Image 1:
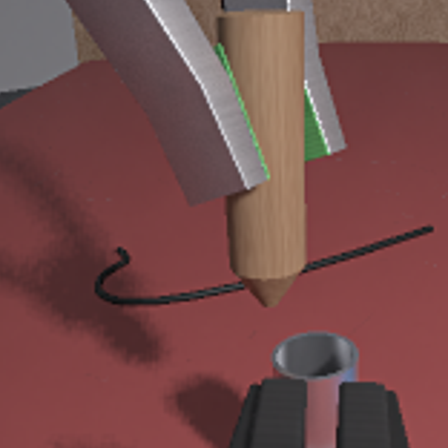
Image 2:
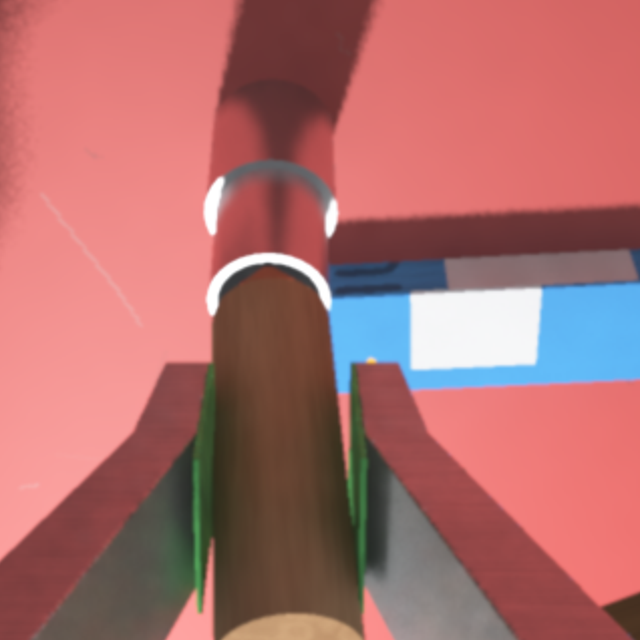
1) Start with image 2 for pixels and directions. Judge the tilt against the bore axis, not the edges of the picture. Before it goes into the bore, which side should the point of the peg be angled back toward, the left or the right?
It should be angled back toward the right.
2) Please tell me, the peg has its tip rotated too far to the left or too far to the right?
Too far to the left.
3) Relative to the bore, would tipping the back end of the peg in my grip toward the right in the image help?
No
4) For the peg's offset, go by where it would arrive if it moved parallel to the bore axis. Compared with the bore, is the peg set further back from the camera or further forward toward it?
Further forward
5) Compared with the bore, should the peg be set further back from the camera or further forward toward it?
Further back
